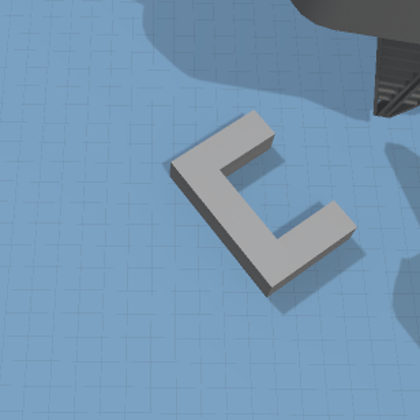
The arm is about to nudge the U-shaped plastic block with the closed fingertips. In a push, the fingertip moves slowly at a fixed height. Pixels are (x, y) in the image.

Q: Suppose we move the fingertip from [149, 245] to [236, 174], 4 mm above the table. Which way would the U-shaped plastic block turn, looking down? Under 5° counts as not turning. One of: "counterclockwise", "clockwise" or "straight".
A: clockwise
